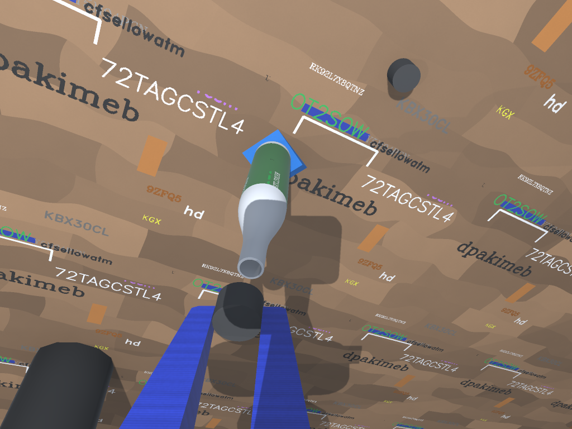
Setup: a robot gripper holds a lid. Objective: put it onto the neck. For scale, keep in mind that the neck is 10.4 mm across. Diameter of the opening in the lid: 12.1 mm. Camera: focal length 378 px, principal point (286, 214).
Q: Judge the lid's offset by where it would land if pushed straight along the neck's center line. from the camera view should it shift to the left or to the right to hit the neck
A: to the right
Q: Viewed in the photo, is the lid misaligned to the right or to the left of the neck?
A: Left
